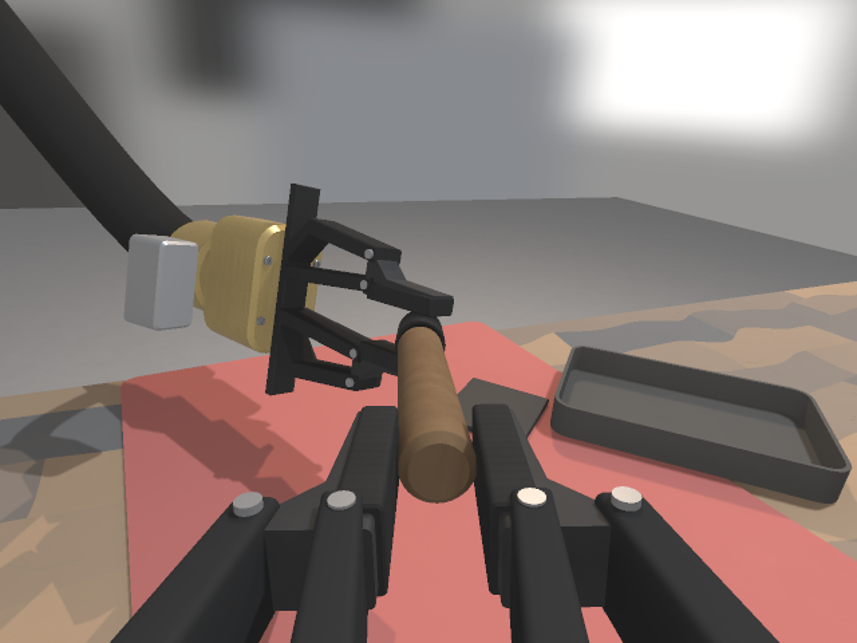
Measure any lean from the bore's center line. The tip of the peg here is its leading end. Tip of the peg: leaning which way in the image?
Left
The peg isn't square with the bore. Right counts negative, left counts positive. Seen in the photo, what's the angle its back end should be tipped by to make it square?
2°
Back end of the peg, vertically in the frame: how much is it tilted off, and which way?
3°, down
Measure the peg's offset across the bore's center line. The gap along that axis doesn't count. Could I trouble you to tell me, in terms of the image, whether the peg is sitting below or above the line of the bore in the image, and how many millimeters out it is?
Above, 3.1 mm
